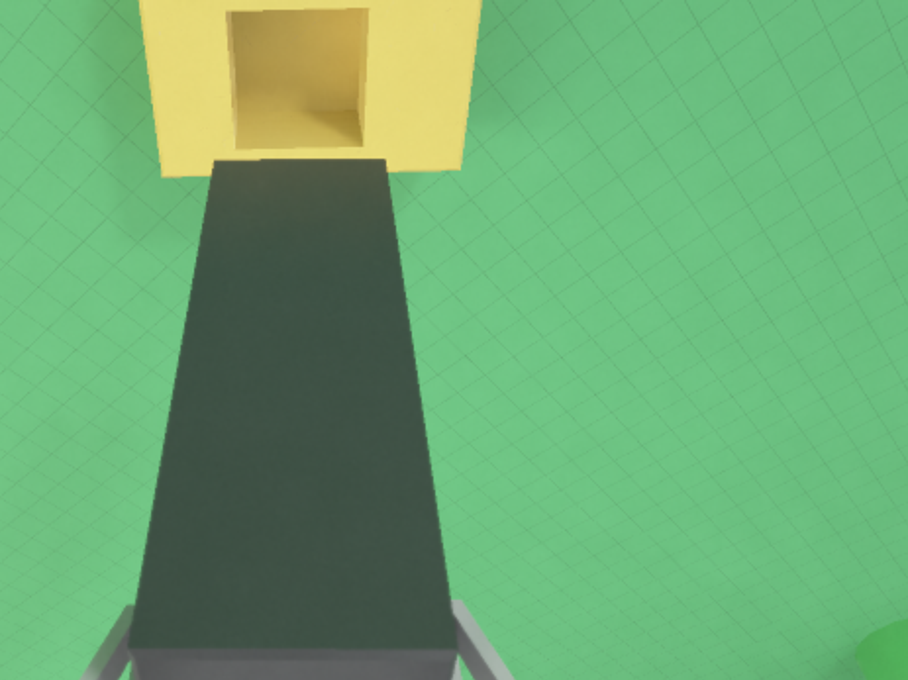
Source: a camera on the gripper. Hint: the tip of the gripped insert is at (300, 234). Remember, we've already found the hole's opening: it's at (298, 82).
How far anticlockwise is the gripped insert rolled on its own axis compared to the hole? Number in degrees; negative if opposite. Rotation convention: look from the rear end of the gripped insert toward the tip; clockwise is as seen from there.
-1
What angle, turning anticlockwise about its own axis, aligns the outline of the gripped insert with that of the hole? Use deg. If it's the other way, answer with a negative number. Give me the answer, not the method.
1
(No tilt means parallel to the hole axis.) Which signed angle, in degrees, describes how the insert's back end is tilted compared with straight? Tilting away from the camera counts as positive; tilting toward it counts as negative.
-2°
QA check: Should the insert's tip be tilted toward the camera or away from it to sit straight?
The tip should be tilted 2° toward the camera.
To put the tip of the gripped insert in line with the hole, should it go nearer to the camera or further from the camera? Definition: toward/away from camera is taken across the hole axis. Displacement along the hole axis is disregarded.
Nearer
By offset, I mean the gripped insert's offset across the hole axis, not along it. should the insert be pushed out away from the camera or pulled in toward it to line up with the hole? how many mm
pulled in toward the camera, 4.1 mm
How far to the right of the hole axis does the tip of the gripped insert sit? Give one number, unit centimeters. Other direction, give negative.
-0.08
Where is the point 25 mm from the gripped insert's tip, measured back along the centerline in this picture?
(299, 306)
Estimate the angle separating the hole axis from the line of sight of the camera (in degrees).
21
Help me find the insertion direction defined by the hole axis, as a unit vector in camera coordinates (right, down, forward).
[-0.01, -0.71, 0.70]
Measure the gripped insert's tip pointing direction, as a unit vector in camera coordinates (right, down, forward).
[0.01, -0.69, 0.72]
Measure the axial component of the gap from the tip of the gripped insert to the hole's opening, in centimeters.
6.40
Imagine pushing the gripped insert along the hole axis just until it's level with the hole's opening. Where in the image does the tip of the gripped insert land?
(295, 99)
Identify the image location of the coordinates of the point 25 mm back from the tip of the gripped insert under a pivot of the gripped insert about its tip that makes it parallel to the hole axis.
(302, 309)
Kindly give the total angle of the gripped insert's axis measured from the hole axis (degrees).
2
